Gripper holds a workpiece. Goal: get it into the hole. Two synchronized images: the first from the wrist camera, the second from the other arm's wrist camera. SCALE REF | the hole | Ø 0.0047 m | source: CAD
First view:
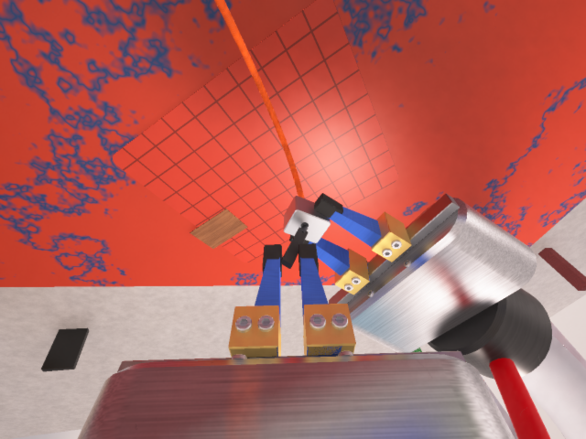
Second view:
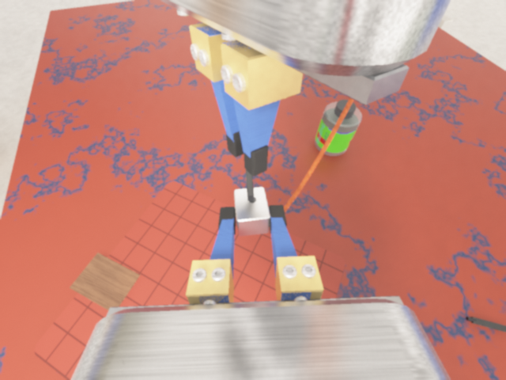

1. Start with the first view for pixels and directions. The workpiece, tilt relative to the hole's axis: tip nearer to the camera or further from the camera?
further
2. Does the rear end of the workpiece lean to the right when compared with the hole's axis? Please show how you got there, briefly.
Tip at x=304, y=227
30 mm back along its center line: x=290, y=256
If it were straight, that would be at x=308, y=263
The difference has a component of 17.0 px to the left
At about 1.91 px/mm, that's 17.0 / 1.91 = 8.9 mm
Its rear end leans asin(8.9 / 30) = 17° that way, so its tip points to the right
=> no
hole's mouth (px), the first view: x=304, y=225
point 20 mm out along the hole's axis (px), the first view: x=306, y=247
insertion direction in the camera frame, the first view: [-0.02, -0.60, 0.80]
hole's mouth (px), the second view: x=252, y=199
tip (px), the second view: x=250, y=199
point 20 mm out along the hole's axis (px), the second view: x=252, y=175
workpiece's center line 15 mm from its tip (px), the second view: x=249, y=176
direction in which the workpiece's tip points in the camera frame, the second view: [0.06, 0.88, 0.47]
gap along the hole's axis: 0.8 mm
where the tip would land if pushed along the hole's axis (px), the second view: x=250, y=200
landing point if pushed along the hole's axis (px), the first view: x=304, y=226
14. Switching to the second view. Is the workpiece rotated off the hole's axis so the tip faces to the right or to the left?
right
